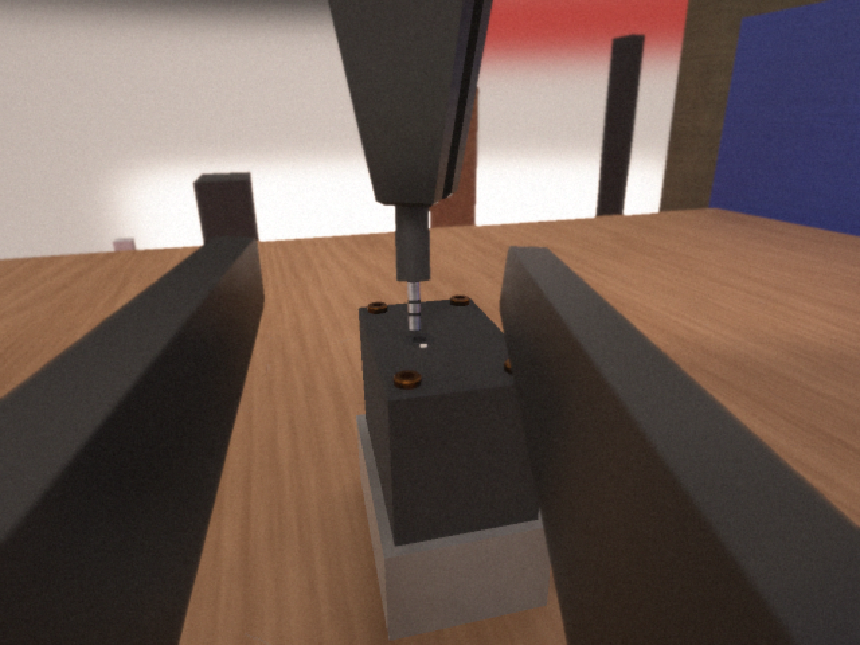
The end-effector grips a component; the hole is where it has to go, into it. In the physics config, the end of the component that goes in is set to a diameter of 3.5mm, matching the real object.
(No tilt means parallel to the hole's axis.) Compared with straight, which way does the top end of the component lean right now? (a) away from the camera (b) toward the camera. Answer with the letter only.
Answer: a

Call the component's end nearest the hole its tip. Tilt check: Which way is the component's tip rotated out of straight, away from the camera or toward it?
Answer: The tip is rotated 11° toward the camera.

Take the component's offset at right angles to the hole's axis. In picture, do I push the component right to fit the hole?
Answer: Yes

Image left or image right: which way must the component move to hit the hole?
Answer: Image right

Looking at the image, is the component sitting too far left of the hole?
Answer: Yes

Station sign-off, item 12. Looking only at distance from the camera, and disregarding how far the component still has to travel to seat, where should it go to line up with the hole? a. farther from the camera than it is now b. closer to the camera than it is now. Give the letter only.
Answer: b
